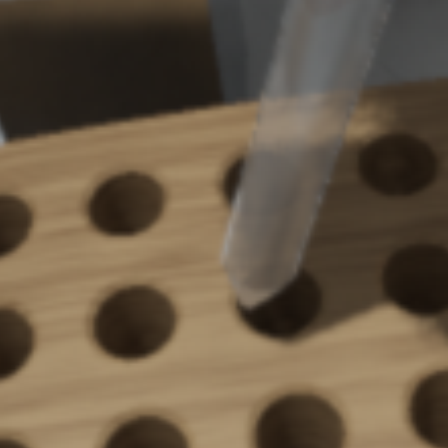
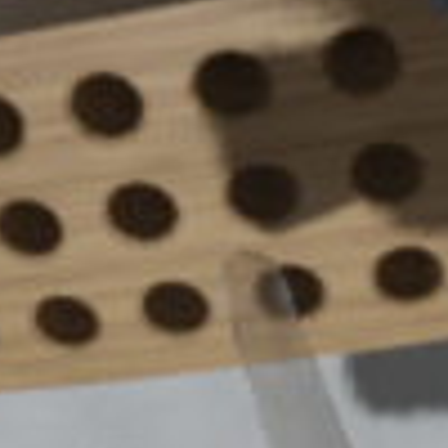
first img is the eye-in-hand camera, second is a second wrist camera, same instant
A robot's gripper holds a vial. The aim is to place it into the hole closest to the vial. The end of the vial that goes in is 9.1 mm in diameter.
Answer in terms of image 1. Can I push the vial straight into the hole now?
No. Swing the vial's back end 16° to the left and 3° toward the viewer, pivoting on its tip. Shift the vial 0.0039 m to the right and 0.0045 m away from the viewer. Then push it straight in.
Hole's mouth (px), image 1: [278, 296]
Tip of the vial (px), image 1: [248, 299]
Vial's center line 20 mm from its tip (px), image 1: [278, 197]
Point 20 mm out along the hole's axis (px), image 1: [266, 210]
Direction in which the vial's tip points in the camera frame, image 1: [-0.26, 0.52, 0.82]
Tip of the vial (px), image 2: [240, 254]
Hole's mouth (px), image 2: [261, 197]
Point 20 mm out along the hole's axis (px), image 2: [251, 273]
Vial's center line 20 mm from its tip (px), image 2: [264, 323]
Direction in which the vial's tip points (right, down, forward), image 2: [-0.26, -0.29, 0.92]
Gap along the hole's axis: 0.0080 m
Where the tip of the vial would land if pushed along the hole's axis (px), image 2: [245, 224]
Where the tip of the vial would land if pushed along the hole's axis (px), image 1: [254, 330]

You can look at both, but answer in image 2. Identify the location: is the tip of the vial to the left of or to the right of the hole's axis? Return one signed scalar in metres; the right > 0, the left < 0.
-0.0020

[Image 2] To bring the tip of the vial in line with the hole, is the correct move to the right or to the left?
Right
